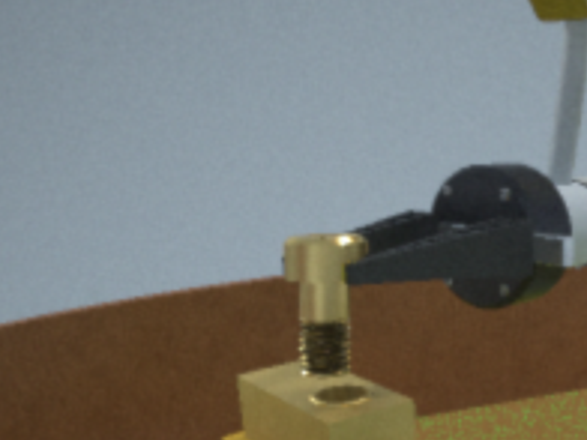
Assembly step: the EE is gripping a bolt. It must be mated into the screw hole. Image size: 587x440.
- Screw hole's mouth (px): (341, 393)
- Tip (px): (326, 372)
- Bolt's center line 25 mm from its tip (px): (325, 308)
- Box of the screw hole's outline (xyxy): [315, 385, 368, 402]
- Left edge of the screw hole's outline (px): (315, 395)
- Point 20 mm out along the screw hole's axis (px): (338, 343)
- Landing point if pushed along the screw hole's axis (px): (327, 389)
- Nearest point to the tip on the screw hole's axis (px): (340, 376)
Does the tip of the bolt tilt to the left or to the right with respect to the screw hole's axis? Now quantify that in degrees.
2.7° left
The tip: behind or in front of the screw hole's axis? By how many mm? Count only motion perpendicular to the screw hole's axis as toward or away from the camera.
Unclear from this view: probably between 2 mm in front and 14 mm behind. A closer look or another angle would help.
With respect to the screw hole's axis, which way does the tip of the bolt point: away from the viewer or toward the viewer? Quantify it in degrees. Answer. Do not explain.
3.1° toward
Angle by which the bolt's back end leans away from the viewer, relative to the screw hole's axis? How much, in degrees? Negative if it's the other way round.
3.1
